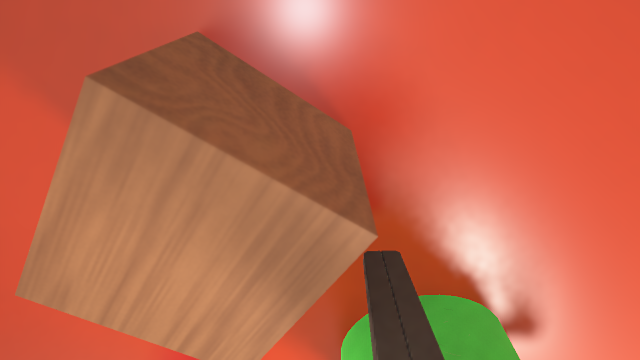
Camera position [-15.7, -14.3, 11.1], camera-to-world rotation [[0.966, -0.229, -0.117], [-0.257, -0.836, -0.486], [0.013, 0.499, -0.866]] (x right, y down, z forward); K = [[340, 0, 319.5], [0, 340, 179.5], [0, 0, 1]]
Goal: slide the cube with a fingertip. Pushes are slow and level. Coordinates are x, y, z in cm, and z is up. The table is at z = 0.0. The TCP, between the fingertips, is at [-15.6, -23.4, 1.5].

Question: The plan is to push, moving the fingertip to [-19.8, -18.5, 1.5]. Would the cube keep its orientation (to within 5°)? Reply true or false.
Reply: true

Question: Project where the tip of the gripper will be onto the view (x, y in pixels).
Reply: [224, 168]
